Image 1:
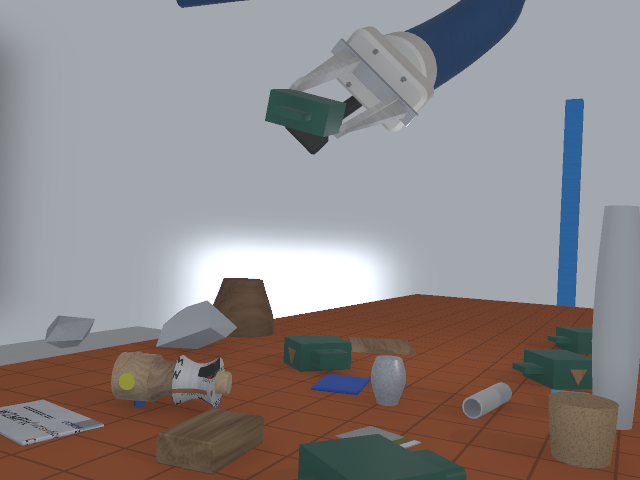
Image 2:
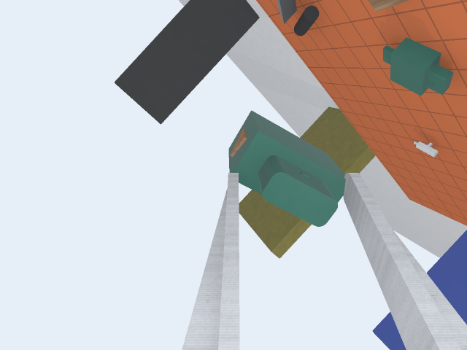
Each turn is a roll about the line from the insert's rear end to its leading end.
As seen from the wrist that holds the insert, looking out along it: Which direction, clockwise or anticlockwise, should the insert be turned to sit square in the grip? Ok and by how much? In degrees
Anticlockwise, 30°
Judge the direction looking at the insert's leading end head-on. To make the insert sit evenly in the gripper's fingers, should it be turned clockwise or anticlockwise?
Clockwise
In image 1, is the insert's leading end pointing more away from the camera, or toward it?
Toward
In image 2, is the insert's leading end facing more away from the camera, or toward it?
Away
